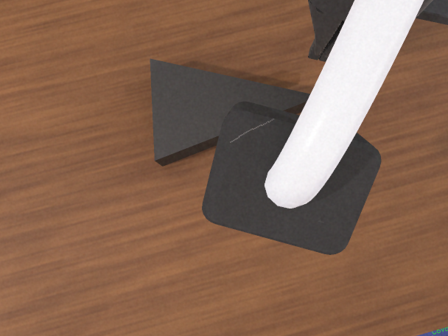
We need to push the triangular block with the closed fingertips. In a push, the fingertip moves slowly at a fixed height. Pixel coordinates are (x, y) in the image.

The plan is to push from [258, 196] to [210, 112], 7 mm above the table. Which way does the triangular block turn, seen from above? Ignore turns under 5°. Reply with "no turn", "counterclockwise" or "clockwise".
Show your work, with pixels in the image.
In the image, it goes mostly up.
The center of mass is at [209, 110].
The push's line passes through the center of mass.
Pushing up, through the center of mass, slides it with almost no turn.
Answer: no turn
